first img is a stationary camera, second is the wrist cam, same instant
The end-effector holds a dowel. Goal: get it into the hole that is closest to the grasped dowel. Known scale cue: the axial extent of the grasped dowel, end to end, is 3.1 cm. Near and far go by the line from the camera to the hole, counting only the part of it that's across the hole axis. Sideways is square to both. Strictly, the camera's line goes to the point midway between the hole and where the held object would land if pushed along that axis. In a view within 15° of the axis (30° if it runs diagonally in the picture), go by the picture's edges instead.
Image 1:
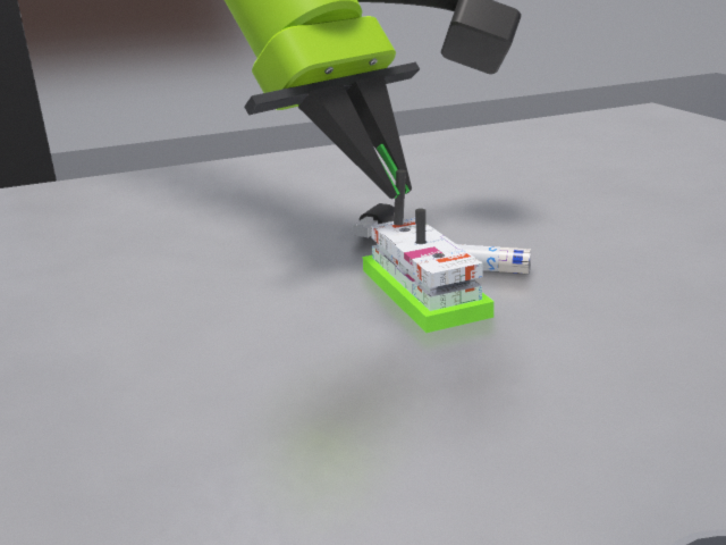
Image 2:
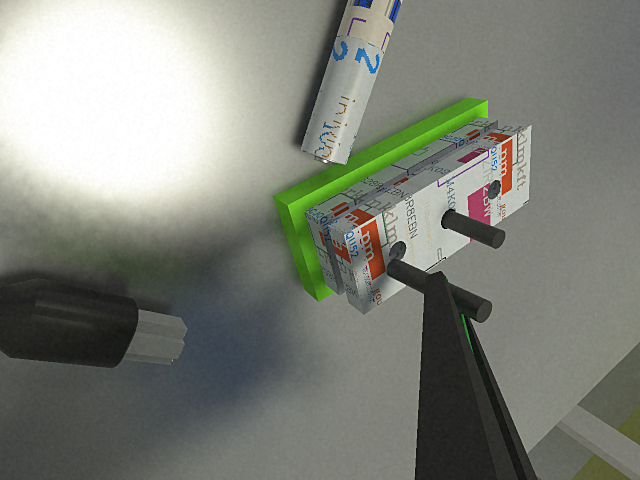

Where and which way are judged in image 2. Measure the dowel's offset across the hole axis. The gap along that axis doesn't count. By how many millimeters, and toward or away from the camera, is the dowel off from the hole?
1 mm toward the camera.
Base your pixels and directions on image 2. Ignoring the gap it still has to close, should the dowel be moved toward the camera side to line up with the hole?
No
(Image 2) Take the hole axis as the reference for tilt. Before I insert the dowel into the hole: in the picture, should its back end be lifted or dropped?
Dropped
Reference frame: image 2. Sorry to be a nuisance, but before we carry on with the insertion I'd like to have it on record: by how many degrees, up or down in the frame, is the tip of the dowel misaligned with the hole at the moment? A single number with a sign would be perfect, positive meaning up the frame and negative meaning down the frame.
-4°
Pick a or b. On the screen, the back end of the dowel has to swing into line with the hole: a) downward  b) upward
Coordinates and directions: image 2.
a
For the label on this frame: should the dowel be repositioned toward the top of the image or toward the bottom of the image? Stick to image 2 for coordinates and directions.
Top
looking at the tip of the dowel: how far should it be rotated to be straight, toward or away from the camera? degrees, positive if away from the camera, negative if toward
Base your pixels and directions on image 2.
-2°
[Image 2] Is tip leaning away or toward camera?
away
